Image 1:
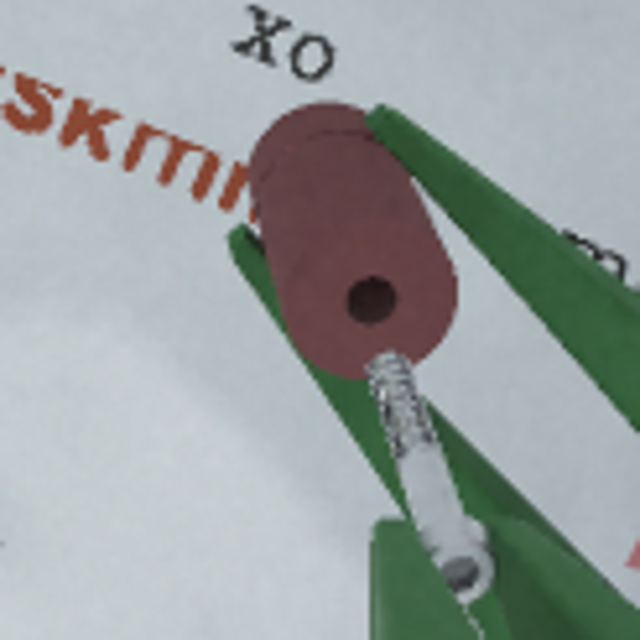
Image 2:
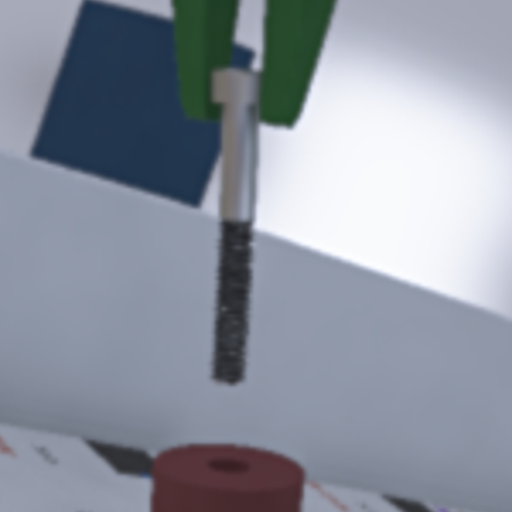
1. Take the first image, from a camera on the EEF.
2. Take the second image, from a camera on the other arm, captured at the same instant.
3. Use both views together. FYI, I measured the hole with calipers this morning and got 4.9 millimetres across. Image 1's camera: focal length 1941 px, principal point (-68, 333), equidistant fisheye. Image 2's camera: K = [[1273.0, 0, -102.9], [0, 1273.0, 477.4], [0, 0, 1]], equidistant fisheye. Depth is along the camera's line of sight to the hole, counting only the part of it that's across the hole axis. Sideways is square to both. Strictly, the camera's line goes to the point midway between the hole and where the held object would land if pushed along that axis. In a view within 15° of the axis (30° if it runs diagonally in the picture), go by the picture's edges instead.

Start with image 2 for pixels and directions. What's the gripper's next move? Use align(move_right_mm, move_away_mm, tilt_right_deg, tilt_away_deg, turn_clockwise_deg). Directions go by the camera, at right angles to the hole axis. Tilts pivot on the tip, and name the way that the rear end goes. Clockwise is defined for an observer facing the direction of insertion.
align(0.9, 1.8, 0, 0, 0)
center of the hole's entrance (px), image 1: (371, 300)
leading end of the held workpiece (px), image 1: (388, 370)
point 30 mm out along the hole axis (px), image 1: (431, 468)
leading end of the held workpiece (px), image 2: (227, 380)
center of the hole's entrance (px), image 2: (229, 465)
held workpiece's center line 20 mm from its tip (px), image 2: (238, 188)
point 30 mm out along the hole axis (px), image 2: (247, 185)
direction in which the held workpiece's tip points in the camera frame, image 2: [0.00, 0.95, 0.32]
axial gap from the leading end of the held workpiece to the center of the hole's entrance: 9.8 mm
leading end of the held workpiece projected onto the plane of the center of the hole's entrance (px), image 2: (220, 470)
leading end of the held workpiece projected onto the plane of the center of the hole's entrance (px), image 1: (370, 320)
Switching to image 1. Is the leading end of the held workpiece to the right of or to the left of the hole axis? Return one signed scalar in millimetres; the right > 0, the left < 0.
-0.7
